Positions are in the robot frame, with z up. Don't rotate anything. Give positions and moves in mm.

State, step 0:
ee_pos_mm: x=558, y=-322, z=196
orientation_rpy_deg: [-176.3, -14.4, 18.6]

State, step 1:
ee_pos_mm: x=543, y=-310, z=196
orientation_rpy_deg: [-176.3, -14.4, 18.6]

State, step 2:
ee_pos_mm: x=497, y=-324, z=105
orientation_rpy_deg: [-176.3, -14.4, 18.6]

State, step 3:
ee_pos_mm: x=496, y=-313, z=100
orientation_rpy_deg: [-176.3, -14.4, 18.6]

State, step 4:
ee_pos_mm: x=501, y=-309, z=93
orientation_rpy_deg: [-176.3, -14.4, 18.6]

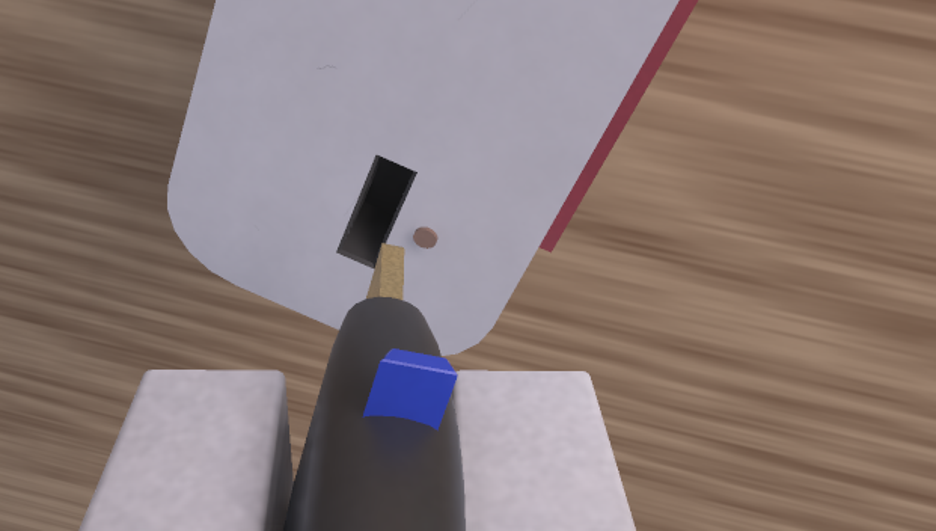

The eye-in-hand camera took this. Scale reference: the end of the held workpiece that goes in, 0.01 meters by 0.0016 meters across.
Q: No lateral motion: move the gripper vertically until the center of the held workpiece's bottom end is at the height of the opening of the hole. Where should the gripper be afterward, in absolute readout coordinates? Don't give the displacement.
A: x=501, y=-309, z=80
